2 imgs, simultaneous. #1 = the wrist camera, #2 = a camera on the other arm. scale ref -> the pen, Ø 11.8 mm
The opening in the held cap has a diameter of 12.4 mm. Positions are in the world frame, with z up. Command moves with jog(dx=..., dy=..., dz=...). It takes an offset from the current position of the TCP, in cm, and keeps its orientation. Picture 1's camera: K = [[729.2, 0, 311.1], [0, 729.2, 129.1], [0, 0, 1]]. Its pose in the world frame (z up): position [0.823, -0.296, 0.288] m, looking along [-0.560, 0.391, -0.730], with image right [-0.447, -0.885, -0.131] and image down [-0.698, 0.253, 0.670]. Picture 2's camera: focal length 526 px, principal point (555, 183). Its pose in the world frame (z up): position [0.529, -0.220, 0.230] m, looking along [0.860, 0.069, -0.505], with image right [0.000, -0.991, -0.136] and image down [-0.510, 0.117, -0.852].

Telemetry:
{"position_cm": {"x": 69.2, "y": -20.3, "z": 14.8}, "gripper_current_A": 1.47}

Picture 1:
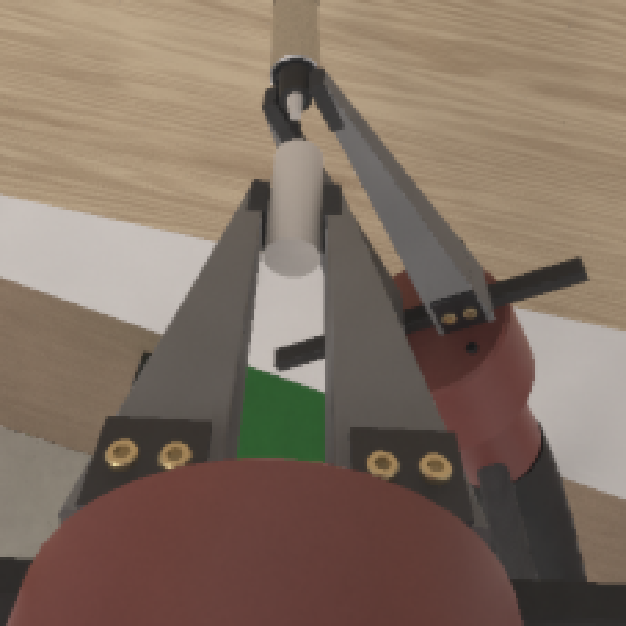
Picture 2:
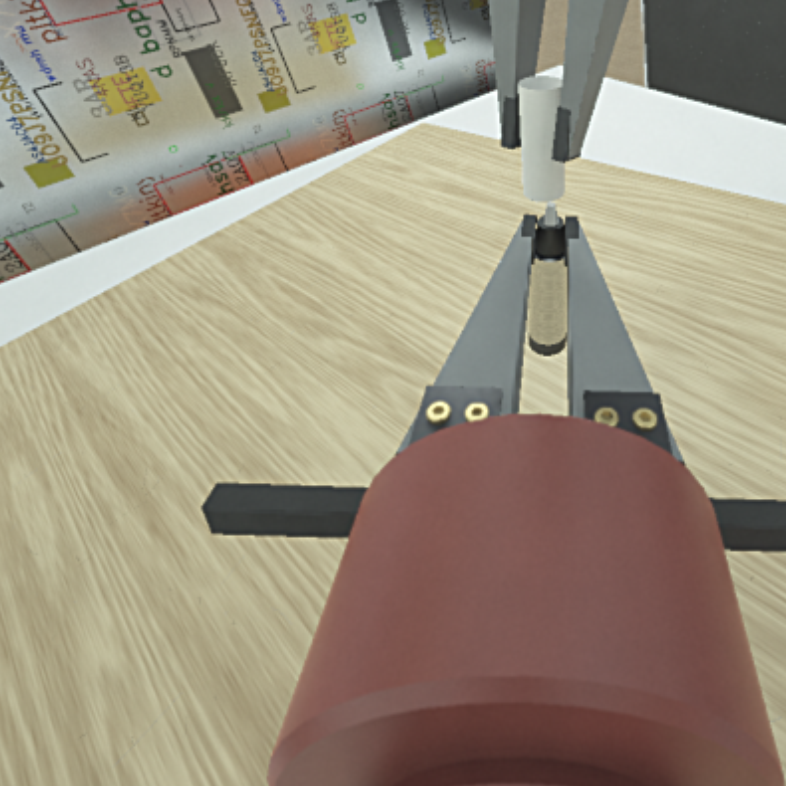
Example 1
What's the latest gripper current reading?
1.47 A
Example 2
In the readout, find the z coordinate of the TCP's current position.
14.8 cm
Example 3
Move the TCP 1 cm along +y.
jog(dx=0.0, dy=1.0, dz=0.0)
